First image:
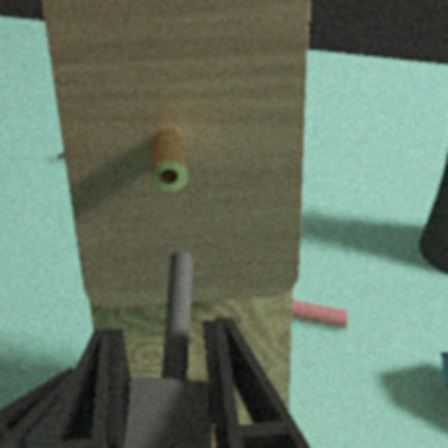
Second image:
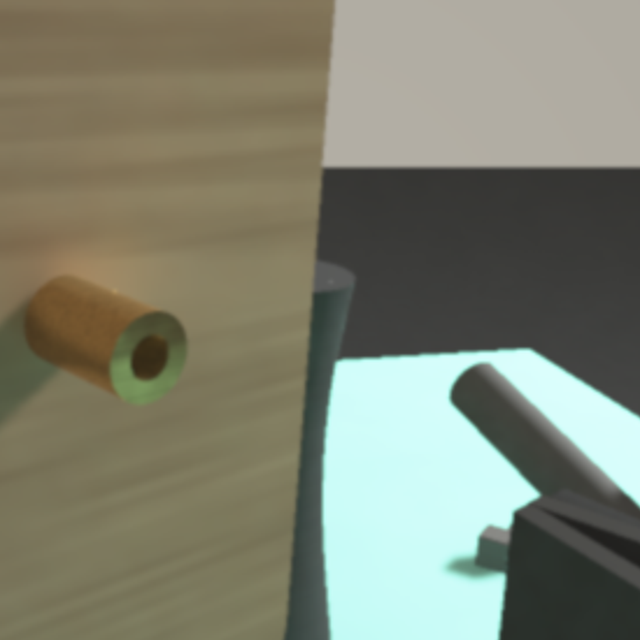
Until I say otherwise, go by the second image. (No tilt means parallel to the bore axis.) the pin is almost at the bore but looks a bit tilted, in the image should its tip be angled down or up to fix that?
its tip should be angled down.

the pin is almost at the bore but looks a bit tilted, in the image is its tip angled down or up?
its tip is angled up.

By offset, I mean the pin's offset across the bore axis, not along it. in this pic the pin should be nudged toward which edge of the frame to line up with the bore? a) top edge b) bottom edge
b

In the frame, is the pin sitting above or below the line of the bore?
Above

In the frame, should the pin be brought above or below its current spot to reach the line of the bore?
Below

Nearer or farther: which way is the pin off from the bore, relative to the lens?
Nearer

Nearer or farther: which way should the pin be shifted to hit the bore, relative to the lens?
Farther
